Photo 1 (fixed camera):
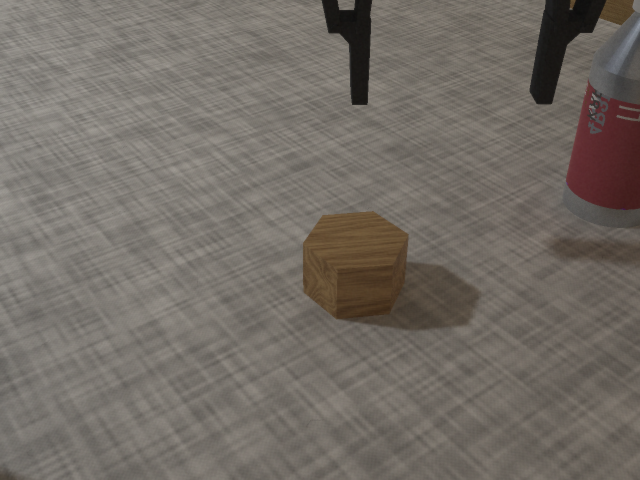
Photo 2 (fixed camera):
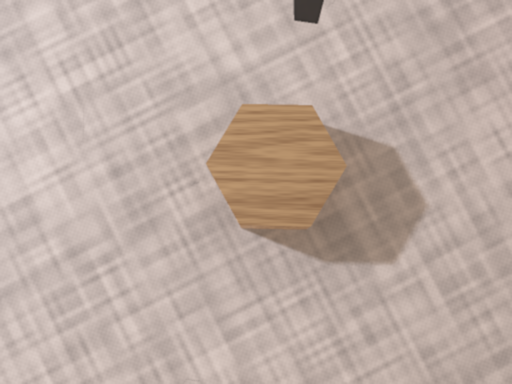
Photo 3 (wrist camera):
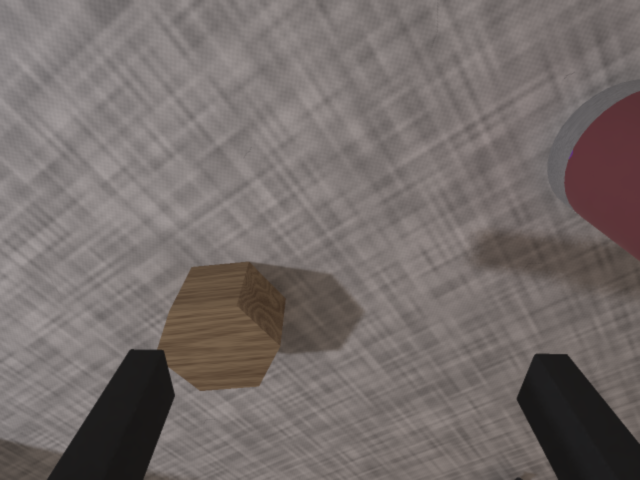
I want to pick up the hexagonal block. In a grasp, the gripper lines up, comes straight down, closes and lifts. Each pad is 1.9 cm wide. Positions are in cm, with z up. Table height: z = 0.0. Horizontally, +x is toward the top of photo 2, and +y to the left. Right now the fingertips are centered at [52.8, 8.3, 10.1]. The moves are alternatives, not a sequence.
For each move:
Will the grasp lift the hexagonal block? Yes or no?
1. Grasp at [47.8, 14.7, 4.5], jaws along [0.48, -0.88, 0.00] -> No
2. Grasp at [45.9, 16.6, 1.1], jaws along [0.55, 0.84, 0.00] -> No
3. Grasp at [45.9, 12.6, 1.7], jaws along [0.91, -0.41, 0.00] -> No
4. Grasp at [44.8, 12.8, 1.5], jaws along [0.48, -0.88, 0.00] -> No
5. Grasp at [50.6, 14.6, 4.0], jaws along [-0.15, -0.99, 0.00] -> No
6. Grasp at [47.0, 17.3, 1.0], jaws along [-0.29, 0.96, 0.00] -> No
